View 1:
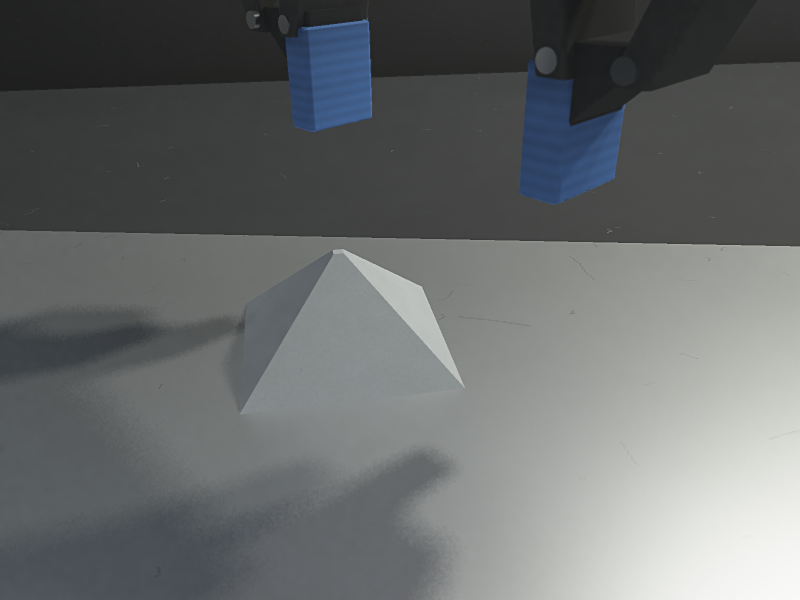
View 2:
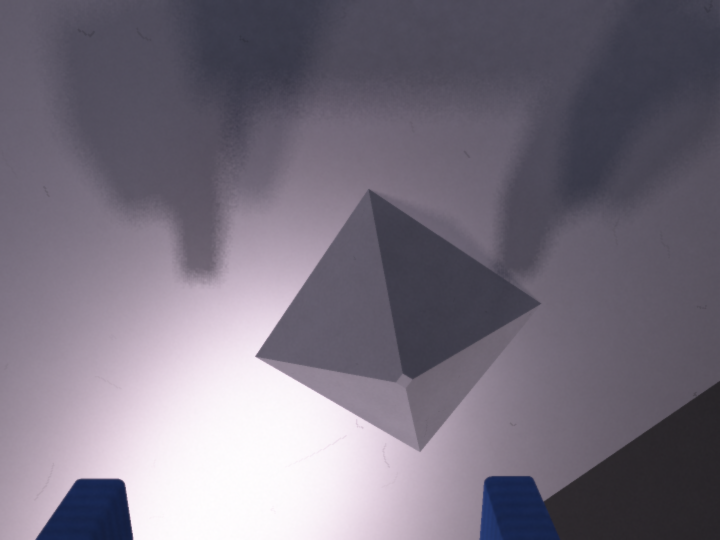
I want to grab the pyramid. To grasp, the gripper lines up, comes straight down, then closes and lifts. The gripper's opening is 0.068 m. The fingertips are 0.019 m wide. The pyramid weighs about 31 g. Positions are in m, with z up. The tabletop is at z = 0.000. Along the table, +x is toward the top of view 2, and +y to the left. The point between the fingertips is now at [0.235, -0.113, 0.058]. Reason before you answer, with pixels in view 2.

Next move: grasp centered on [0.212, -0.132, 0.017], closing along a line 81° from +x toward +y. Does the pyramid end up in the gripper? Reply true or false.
Open fingertips: [265, 468] and [509, 499]
Their height above the table: 0.017 m
Way in: clear.
Between the pads: nothing. They close 0.009 m short of it.
Answer: false
